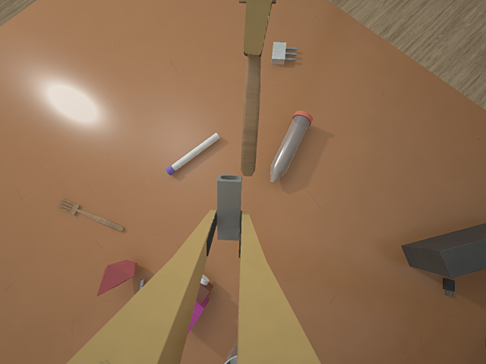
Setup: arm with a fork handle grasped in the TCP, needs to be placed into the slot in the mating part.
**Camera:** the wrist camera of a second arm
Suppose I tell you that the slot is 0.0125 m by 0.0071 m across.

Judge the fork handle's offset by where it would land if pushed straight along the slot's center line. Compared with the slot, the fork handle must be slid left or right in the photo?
Left
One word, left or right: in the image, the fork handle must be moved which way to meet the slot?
left
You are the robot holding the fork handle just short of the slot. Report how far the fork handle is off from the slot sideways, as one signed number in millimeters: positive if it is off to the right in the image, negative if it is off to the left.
+11.7 mm
